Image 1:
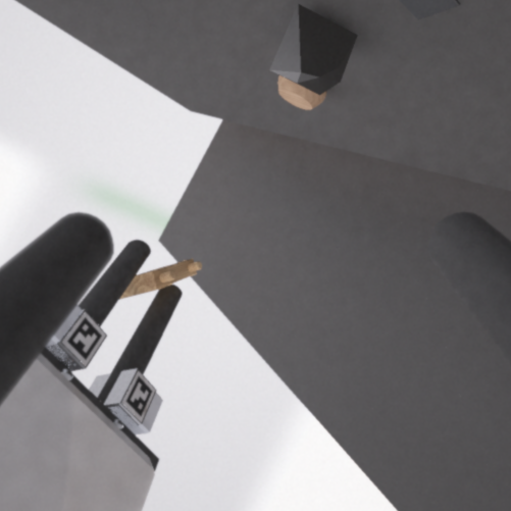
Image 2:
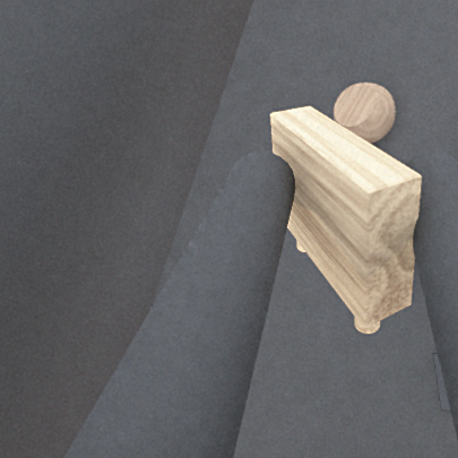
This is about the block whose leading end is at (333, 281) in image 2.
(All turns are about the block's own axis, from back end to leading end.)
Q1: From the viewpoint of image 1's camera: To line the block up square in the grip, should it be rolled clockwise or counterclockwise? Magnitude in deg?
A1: 31° counterclockwise

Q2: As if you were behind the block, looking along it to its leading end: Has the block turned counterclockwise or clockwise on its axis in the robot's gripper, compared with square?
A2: Counterclockwise

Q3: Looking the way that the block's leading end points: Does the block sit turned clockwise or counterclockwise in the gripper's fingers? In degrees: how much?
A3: 31° counterclockwise

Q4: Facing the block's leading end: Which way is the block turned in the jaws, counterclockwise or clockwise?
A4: Clockwise
